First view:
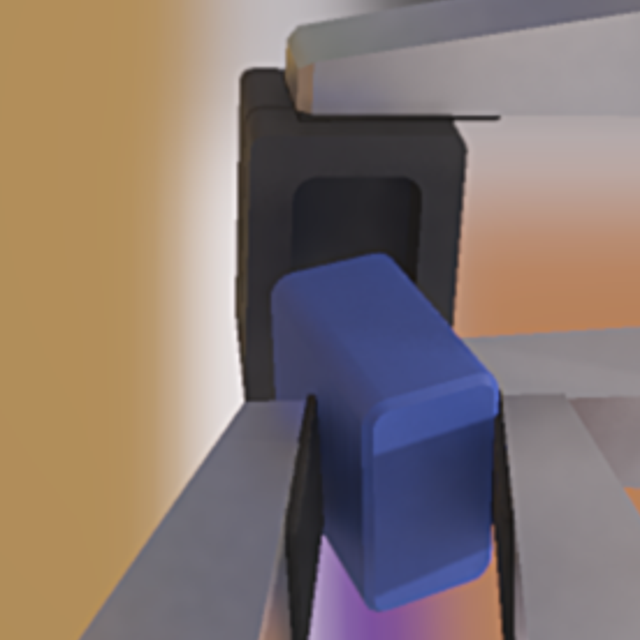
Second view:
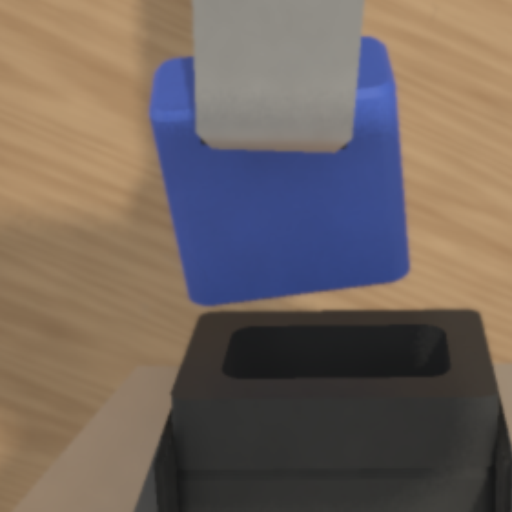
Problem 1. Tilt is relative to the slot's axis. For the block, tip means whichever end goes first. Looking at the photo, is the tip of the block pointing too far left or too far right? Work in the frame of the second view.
It's pointing too far right.
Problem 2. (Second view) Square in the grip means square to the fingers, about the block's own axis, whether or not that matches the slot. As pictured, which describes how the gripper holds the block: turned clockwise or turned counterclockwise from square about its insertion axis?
It's held turned clockwise from square.
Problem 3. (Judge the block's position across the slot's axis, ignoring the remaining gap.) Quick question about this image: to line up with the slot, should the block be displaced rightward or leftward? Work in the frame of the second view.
It should be displaced rightward.
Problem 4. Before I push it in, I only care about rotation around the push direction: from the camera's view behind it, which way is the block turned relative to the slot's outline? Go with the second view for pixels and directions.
Counterclockwise
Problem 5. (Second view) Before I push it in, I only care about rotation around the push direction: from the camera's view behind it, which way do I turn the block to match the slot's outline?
Clockwise
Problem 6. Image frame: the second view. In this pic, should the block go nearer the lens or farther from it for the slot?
Nearer
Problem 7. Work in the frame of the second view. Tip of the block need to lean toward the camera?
Yes
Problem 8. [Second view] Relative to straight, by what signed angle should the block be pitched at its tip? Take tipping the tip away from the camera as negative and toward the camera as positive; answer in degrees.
+16°
